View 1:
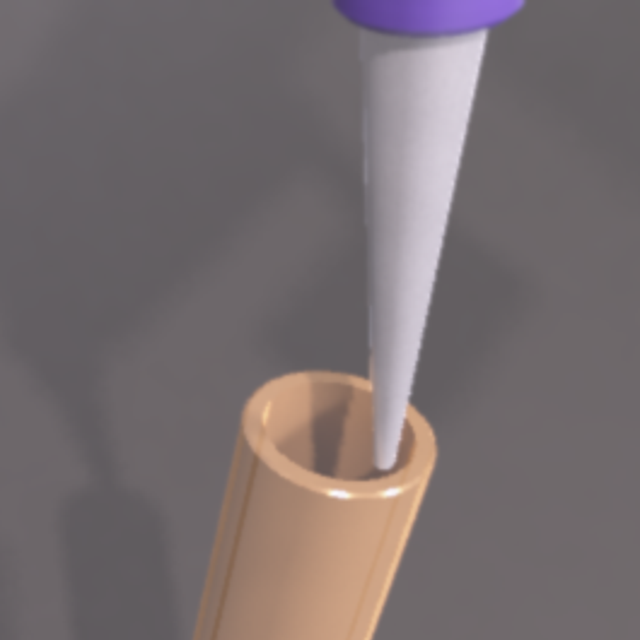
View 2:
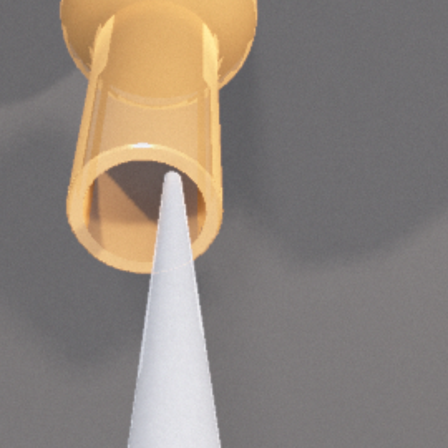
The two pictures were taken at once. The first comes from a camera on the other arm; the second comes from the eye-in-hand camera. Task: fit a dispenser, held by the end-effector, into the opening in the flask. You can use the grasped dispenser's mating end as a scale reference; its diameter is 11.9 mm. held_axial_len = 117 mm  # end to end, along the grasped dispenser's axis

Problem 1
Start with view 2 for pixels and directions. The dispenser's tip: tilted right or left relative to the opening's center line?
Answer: Left
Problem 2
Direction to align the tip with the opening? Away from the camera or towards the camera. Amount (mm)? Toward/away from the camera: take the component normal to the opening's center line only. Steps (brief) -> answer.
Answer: View 2: tip at (172, 177), opening at (144, 212)
View 1: tip at (383, 463), opening at (339, 429)
Let g be the gap along the axis, d the offset away from view 2's camera, and s the offset to the right in view 2
s ≈ 3.9 mm
In view 2 it looks -5.4 mm out along the axis: 0.56 g + 0.83 d - 0.02 s = -5.4
In view 1 it looks -2.5 mm out along the axis: 0.79 g + 0.18 d - 0.58 s = -2.5
Solving: g = 1.4 mm, d = -7.3 mm
=> Away, 7.3 mm
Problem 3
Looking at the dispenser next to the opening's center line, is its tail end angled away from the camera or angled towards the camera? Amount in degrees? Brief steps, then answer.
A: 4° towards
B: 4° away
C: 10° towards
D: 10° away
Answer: If it were straight, the dispenser would be seen about 32° from end-on
It's seen about 42° from end-on
Its tail end leans 42 - 32 = 10° away from the camera, so its tip points towards the camera
=> D
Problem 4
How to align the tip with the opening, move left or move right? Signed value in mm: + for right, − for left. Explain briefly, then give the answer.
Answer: Tip at (172, 177), opening at (144, 212)
Gap along the axis ≈ 1.5 mm
Pushed straight in, it lands at (172, 172)
Its miss has a component of 26.1 px right
Scale that way ≈ 6.63 px/mm
Offset = 26.1 / 6.63 = 3.9 mm
=> -3.9
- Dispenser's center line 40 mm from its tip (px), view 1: (413, 140)
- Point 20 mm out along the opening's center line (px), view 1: (379, 292)
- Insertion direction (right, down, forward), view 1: [-0.10, 0.69, 0.72]
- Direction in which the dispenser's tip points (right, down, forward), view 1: [0.06, 0.74, 0.67]
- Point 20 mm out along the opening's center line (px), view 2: (138, 295)
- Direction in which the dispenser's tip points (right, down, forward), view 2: [0.00, -0.70, 0.71]
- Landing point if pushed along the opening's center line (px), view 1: (380, 472)
